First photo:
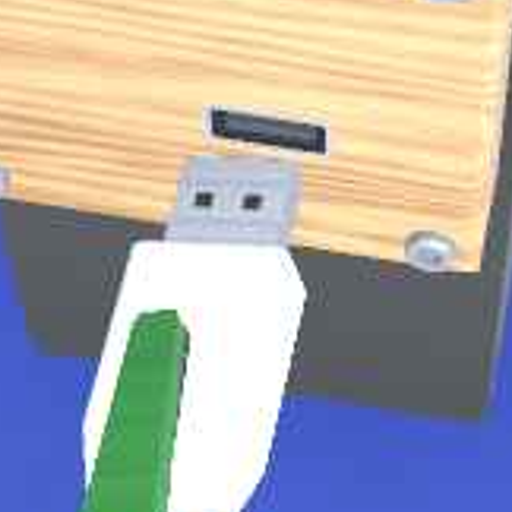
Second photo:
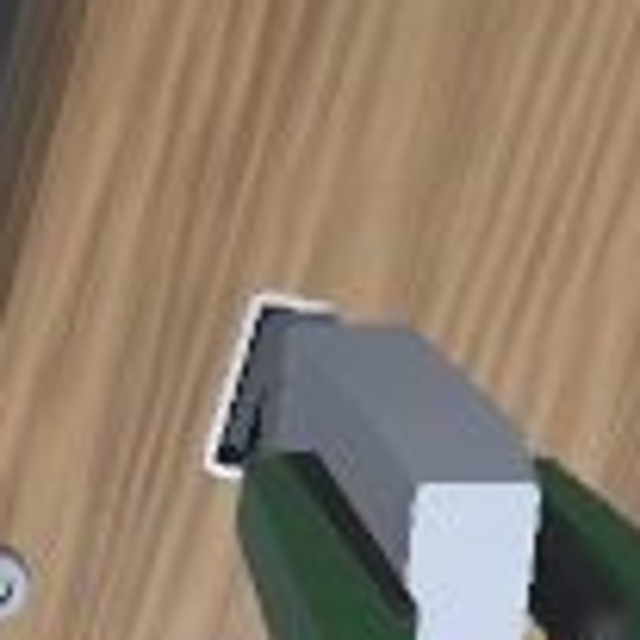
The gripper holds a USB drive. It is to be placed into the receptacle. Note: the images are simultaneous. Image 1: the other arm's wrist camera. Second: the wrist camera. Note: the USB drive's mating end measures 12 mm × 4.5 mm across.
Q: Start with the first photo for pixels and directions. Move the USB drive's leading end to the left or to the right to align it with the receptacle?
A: right
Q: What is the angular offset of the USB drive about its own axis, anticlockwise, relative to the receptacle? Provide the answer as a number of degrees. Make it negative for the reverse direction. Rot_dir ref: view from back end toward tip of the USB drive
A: +12.0
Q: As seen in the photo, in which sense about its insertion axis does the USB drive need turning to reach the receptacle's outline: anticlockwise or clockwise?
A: clockwise
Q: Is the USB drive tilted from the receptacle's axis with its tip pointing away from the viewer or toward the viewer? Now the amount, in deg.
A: 2.3° toward
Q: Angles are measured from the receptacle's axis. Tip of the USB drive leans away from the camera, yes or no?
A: No
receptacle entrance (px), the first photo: (267, 131)
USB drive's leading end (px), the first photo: (245, 168)
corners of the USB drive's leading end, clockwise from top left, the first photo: (185, 153), (294, 157), (304, 183), (197, 179)
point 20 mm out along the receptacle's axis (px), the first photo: (227, 286)
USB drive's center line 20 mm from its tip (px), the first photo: (203, 331)
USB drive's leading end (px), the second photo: (294, 394)
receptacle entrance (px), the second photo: (268, 389)
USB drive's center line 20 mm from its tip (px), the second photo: (371, 486)
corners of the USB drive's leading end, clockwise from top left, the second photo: (269, 310), (334, 310), (319, 477), (255, 476)
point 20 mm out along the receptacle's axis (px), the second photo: (351, 481)
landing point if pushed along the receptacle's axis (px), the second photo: (274, 372)
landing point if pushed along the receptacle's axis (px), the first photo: (255, 129)
